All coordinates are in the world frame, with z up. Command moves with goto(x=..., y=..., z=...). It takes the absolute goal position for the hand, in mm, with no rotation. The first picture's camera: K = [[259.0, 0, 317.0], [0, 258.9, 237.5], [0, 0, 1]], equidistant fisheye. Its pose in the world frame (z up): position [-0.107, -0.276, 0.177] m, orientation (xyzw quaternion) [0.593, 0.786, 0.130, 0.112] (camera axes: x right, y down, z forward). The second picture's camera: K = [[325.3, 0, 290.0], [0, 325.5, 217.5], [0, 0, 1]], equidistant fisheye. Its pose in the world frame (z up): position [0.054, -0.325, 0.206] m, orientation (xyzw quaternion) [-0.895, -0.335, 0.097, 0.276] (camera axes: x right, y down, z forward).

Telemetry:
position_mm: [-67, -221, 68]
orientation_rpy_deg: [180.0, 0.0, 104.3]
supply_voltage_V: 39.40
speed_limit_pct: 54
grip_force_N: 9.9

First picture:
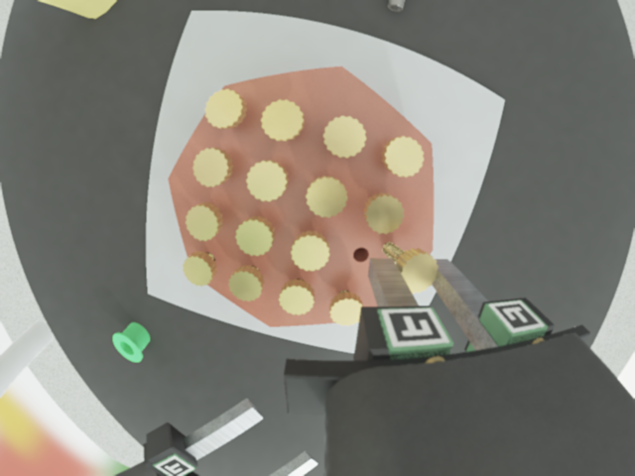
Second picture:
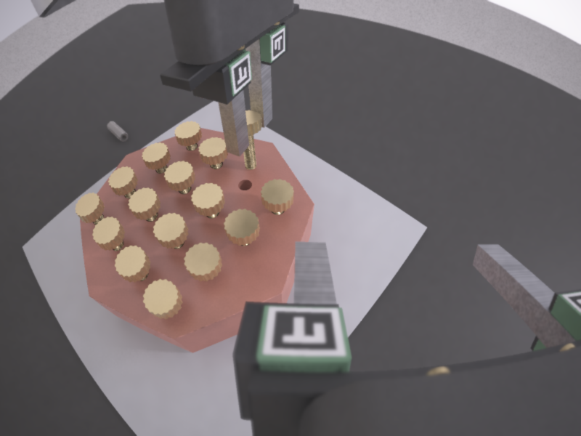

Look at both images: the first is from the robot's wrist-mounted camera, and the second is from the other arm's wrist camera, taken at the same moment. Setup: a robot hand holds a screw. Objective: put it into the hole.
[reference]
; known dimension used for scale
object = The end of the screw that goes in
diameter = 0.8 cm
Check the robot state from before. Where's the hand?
[-67, -221, 68]
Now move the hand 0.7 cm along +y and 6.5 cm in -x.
goto(x=-132, y=-214, z=68)
